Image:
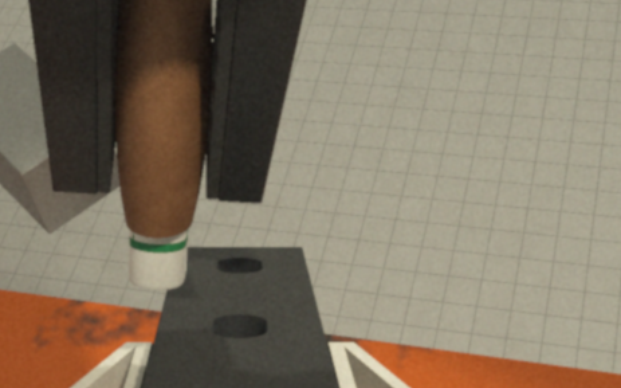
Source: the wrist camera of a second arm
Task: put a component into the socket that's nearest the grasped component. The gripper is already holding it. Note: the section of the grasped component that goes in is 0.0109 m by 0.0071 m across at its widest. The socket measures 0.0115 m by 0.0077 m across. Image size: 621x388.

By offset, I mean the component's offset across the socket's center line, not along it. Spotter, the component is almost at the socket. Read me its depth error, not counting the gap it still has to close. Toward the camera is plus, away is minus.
+6 mm
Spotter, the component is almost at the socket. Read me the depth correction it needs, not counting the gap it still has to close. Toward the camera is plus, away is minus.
-6 mm
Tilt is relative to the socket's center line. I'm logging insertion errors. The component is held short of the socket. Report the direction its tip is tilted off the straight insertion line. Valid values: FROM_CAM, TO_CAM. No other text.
FROM_CAM
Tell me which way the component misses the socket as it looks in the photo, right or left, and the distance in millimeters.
Left, 11 millimeters
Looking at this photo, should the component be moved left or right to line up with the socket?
It should be moved right.
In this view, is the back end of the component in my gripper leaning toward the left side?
No
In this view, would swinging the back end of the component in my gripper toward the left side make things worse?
No
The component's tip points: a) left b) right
a
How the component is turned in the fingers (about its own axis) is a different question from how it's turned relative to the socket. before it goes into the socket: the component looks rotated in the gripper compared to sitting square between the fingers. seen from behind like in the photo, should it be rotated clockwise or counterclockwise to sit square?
counterclockwise
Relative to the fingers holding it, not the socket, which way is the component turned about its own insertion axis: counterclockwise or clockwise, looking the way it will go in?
Clockwise
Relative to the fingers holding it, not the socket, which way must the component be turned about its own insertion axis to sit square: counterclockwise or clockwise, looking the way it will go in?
Counterclockwise
